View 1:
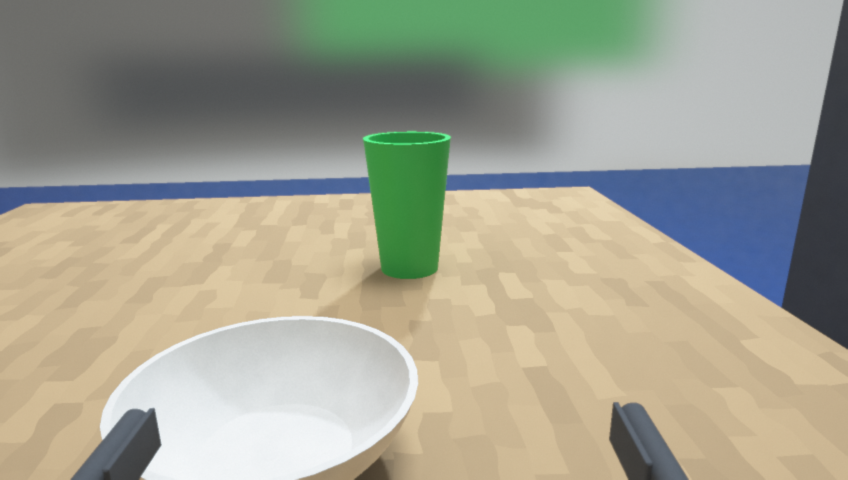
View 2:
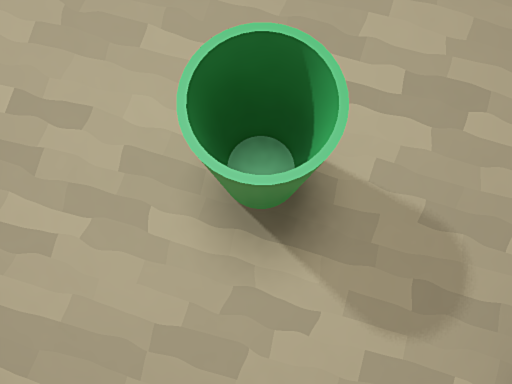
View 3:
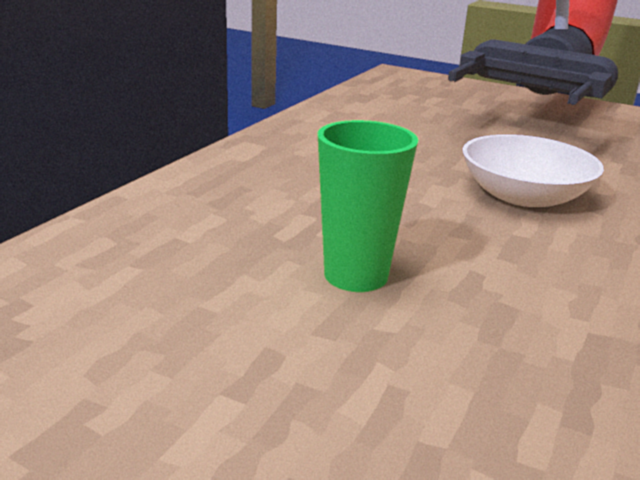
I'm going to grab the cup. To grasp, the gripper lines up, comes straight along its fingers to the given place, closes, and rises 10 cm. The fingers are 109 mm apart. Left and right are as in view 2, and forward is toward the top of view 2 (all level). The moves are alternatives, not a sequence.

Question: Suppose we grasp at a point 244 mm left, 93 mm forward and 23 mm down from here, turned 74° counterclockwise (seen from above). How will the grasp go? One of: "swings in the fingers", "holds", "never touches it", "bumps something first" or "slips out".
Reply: slips out

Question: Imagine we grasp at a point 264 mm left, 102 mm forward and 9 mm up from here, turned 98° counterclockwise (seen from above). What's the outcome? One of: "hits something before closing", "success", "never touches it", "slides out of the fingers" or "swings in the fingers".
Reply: success

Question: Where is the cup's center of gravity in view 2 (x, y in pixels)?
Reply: (261, 143)

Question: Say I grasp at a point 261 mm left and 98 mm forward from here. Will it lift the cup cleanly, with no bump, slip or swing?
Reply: Yes

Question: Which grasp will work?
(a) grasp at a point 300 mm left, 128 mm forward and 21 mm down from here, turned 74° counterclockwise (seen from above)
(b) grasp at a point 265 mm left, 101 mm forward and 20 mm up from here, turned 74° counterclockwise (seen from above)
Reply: (b)

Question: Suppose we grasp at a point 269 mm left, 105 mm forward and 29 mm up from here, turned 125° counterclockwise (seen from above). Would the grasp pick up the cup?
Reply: Yes.
